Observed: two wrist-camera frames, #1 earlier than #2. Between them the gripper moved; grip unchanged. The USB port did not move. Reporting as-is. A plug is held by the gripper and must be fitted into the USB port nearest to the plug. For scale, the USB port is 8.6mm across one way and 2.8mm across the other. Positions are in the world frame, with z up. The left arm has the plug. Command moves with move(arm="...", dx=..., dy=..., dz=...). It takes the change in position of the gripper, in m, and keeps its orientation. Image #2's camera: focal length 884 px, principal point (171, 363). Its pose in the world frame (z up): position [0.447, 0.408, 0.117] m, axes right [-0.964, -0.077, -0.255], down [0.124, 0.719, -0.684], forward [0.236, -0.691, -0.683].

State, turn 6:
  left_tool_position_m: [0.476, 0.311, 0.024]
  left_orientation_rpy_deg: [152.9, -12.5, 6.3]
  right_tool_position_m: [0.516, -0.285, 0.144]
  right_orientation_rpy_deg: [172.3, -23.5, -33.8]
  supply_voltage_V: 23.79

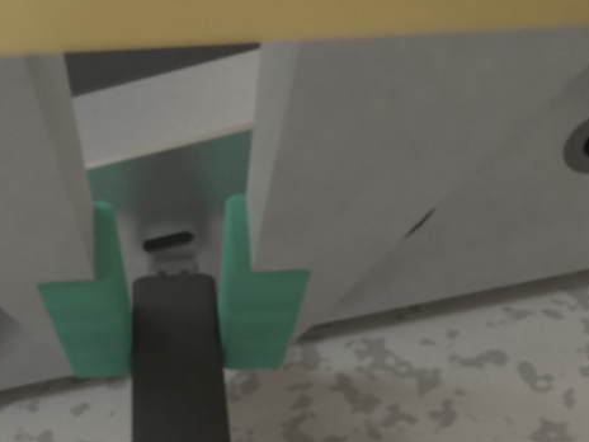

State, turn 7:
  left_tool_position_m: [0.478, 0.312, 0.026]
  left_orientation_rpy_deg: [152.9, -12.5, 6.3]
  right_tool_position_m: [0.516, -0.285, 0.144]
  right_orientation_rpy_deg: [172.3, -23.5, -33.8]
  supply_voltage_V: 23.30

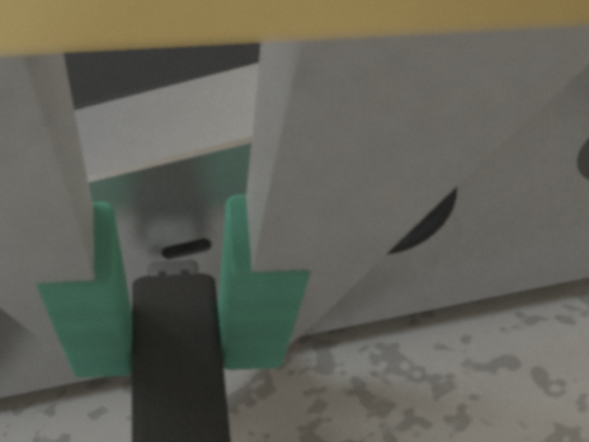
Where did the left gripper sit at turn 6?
[0.476, 0.311, 0.024]
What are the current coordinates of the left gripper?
[0.478, 0.312, 0.026]
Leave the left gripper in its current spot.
move(arm="left", dx=0.000, dy=0.000, dz=0.000)
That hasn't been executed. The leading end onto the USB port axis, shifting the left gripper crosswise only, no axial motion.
move(arm="left", dx=-0.003, dy=0.000, dz=0.001)
